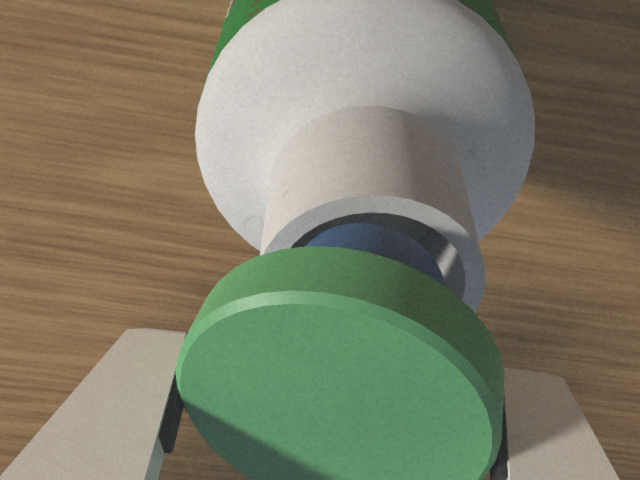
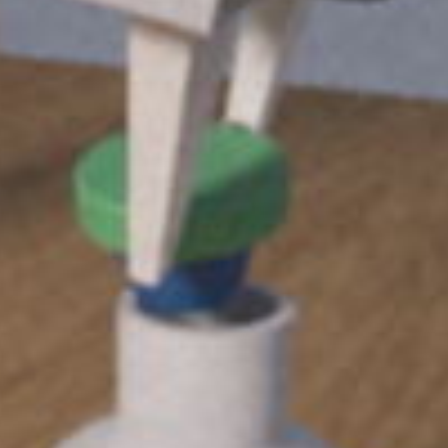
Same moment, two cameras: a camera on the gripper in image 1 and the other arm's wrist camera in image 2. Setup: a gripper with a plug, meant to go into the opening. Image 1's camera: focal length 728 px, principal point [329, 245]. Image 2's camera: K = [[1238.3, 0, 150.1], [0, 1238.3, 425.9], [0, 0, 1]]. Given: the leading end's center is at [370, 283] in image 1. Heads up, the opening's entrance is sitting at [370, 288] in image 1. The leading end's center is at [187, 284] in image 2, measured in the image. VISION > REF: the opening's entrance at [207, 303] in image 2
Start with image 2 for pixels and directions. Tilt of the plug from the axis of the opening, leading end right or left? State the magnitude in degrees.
4 degrees right
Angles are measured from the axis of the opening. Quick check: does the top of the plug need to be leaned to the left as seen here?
No.
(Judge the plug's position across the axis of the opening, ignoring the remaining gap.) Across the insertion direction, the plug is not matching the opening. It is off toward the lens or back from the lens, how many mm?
Back from the lens, 1 mm.
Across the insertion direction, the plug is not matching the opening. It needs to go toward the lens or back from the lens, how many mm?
Toward the lens, 1 mm.
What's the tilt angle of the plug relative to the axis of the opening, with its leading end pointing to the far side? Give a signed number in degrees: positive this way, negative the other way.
+12
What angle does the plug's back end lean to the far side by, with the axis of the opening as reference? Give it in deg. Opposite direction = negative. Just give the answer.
-12
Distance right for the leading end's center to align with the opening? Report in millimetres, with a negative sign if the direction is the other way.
+4
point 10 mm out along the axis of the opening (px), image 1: [373, 333]
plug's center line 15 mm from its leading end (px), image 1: [349, 355]
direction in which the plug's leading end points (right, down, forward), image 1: [0.23, -0.61, 0.76]
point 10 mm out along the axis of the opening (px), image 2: [209, 256]
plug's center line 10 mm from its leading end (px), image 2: [185, 241]
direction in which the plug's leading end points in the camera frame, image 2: [0.05, 0.80, 0.60]
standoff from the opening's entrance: 4 mm
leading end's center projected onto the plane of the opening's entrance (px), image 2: [186, 301]
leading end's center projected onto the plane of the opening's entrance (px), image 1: [369, 268]
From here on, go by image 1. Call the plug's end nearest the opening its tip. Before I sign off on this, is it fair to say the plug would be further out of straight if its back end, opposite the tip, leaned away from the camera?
No
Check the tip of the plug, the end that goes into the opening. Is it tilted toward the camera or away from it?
Away from it
